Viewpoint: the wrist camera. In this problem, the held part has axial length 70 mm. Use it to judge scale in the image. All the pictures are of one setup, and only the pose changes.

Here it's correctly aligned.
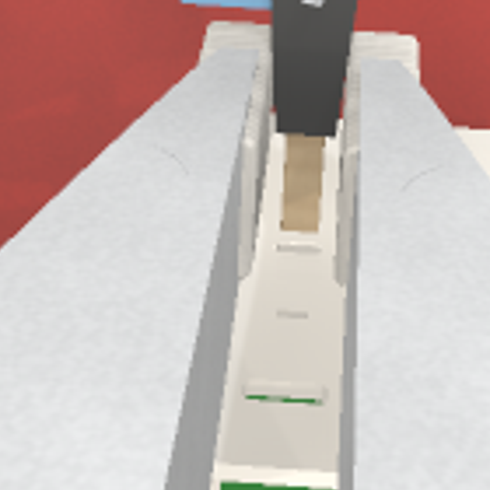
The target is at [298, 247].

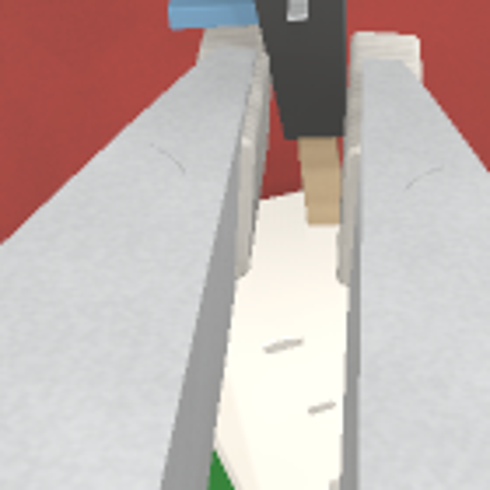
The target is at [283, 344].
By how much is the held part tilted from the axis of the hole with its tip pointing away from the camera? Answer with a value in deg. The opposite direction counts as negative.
+4.4
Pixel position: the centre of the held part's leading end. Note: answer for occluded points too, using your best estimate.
[326, 222]
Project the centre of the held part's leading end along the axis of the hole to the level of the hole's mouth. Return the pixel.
[310, 388]

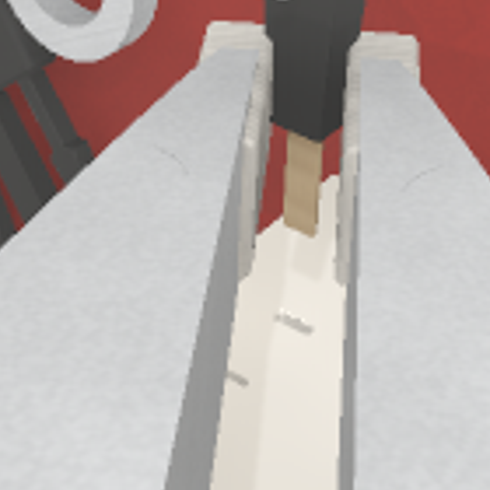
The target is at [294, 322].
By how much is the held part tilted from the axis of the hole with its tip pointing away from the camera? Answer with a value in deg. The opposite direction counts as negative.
+0.1
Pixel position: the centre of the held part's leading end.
[299, 229]
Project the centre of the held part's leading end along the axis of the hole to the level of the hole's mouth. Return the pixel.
[293, 323]

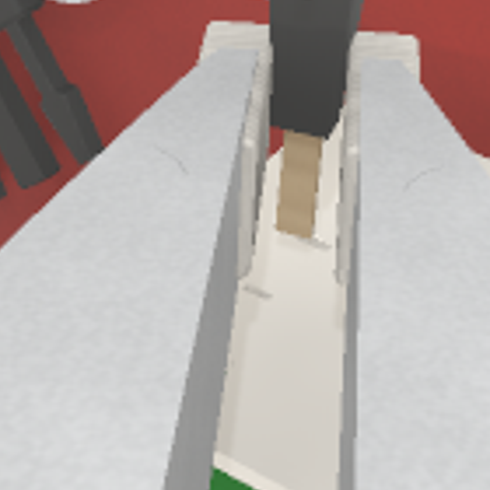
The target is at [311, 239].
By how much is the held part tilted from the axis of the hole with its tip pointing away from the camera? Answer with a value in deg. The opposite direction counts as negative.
-3.4
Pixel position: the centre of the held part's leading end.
[294, 232]
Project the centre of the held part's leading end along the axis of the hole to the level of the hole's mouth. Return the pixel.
[292, 260]

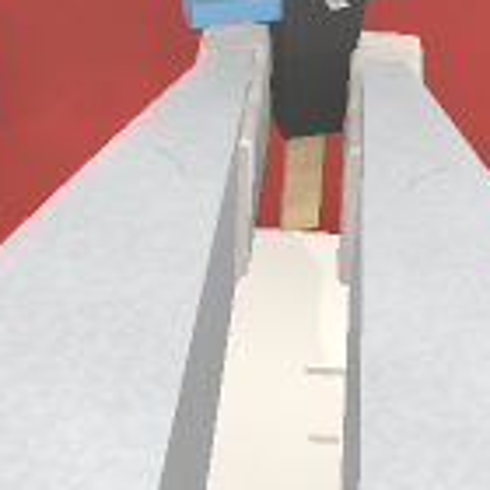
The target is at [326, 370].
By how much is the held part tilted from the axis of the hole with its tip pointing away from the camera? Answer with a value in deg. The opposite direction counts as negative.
+4.3
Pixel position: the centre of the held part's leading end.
[299, 227]
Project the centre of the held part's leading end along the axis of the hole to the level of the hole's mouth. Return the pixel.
[289, 367]

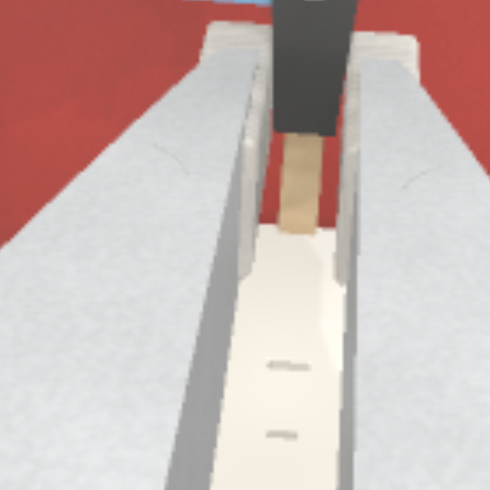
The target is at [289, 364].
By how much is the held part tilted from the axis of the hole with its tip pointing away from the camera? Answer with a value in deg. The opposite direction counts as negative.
+0.1
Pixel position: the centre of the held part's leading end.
[296, 231]
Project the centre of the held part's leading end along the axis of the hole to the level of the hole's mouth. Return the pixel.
[288, 364]

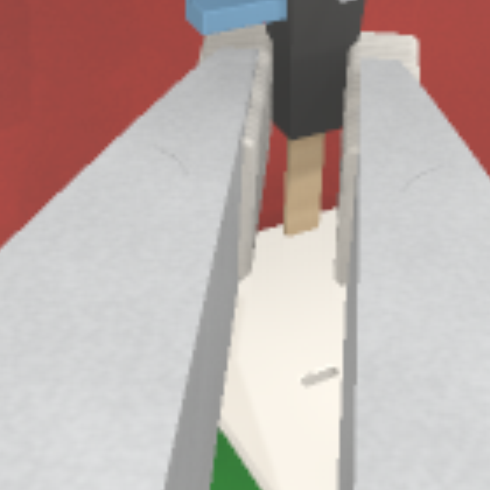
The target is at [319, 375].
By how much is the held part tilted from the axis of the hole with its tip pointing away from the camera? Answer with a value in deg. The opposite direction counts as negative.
0.0
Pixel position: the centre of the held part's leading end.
[301, 230]
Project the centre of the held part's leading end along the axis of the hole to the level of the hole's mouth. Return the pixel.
[292, 377]

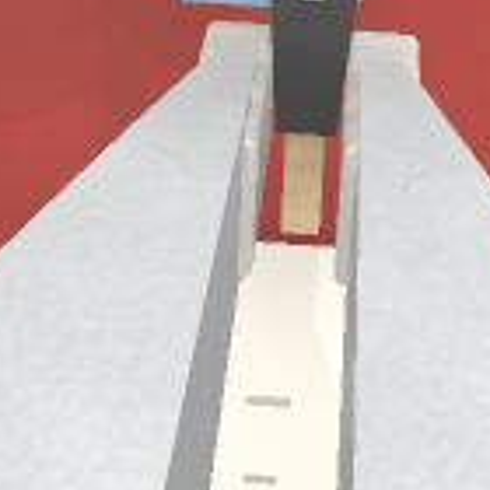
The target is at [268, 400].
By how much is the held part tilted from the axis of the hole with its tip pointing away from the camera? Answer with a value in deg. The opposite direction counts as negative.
-3.0
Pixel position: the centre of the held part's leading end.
[299, 231]
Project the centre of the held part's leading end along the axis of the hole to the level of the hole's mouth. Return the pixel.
[290, 370]
